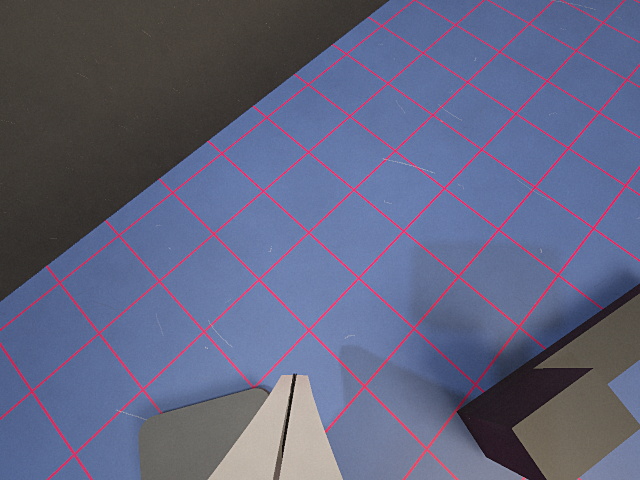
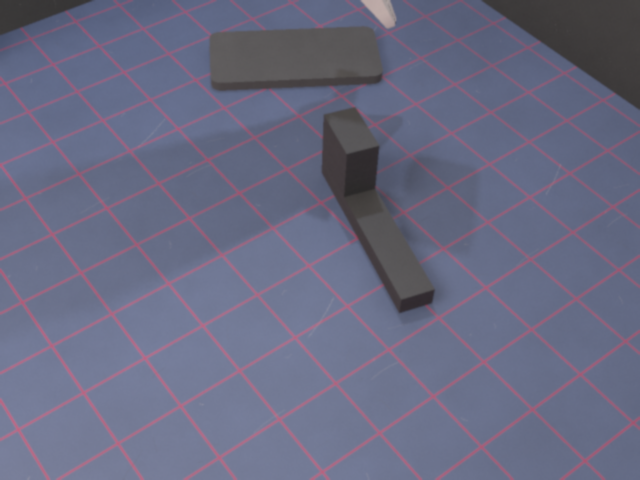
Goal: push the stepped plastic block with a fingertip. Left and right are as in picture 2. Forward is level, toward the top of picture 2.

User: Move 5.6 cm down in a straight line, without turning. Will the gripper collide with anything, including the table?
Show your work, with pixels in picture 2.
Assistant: Path of the gripper's tip: (392, 24) to (386, 79)
Height above the table: 7.6 cm to 2.1 cm
Nothing is in the way.
Answer: No
